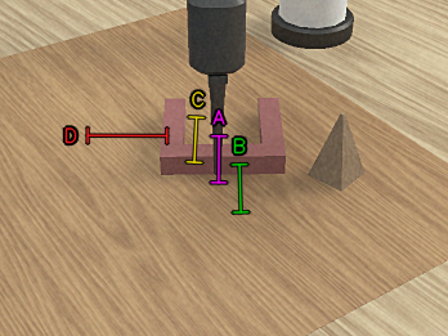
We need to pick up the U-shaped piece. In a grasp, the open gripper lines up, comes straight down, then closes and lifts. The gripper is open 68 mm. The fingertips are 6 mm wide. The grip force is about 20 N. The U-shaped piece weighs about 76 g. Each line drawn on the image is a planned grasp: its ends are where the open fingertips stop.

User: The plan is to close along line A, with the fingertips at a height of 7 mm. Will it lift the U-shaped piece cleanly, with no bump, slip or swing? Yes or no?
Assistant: Yes
